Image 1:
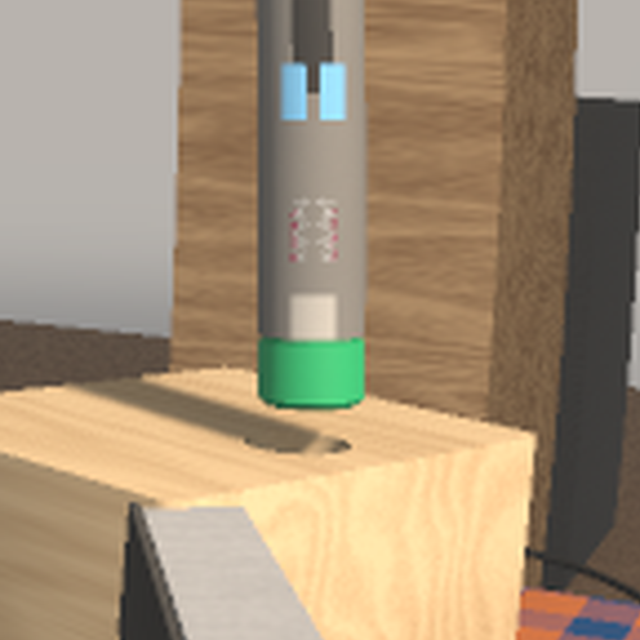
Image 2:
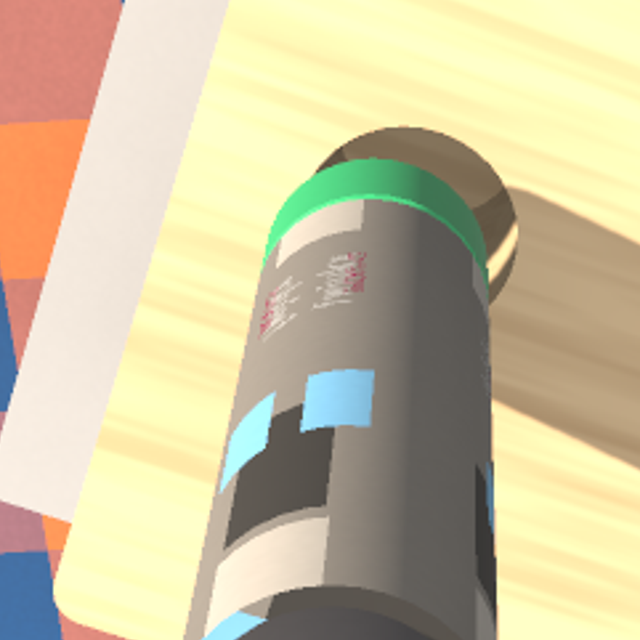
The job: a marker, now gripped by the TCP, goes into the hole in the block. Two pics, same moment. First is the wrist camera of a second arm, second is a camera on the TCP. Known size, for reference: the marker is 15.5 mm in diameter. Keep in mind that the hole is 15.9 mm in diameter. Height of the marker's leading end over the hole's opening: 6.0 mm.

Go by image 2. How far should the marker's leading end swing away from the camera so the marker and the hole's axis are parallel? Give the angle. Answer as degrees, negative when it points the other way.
0

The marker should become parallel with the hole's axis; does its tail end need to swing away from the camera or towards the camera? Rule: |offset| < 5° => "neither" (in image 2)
neither
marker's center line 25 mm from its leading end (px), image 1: (312, 230)
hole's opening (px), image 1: (297, 442)
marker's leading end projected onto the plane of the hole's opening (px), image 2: (383, 235)
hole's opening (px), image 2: (407, 234)
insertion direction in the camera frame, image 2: [0.00, -0.40, 0.92]
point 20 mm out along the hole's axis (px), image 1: (304, 306)

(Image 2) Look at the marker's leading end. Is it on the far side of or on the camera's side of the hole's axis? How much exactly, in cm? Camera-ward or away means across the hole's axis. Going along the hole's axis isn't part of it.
0.05 cm to the far side
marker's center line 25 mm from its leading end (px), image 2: (364, 394)
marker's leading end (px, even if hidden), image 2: (376, 261)
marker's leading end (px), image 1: (310, 403)

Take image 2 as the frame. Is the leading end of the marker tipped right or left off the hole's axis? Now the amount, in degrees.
3° left

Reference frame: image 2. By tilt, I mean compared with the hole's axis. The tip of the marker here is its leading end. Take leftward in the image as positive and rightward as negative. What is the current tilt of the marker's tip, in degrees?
3°

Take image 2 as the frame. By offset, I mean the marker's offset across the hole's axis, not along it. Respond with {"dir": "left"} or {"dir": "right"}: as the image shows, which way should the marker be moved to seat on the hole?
{"dir": "right"}

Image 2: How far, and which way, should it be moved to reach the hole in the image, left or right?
1.6 mm right
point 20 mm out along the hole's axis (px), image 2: (385, 326)
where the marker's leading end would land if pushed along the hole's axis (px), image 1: (308, 444)

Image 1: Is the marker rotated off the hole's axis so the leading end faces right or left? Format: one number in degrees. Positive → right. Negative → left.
2

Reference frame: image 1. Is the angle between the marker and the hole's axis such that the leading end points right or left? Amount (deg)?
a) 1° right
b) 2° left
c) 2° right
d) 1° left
c
